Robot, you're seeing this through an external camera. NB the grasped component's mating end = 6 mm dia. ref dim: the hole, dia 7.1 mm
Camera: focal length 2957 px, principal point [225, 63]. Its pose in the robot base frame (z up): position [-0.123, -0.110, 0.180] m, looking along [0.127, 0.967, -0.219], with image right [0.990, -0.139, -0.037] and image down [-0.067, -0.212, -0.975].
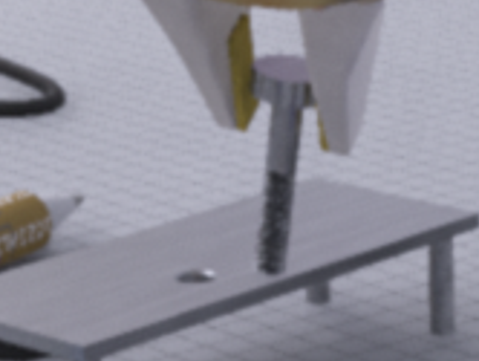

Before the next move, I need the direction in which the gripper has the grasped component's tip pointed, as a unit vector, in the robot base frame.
[-0.11, 0.15, -0.98]
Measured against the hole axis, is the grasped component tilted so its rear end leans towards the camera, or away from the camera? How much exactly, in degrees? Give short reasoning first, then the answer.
If it were straight, the grasped component would be seen about 73° from end-on
It's seen about 66° from end-on
Its rear end leans 73 - 66 = 7° towards the camera, so its tip points away from the camera
Final answer: 7° towards
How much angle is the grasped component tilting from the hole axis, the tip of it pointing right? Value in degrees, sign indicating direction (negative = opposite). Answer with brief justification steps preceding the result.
Tip at [269, 269]
30 mm back along its center line: [286, 115]
If it were straight, that would be at [263, 108]
The difference has a component of 22.4 px right
At about 5.6 px/mm, that's 22.4 / 5.6 = 4.0 mm
Its rear end leans asin(4.0 / 30) = 8° that way, so its tip points left
Final answer: -8
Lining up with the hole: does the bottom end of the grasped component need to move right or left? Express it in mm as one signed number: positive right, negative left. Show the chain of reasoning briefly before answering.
Tip at [269, 269], hole at [195, 276]
Gap along the axis ≈ 1.8 mm
Pushed straight in, it lands at [269, 278]
Its miss has a component of 73.7 px right
Scale that way ≈ 5.49 px/mm
Offset = 73.7 / 5.49 = 13.4 mm
Final answer: -13.4
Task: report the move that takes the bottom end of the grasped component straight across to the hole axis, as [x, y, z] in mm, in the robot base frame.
[-12.9, 4.7, 0.0]
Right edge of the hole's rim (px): [215, 276]
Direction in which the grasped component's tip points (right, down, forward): [-0.10, 0.93, 0.35]
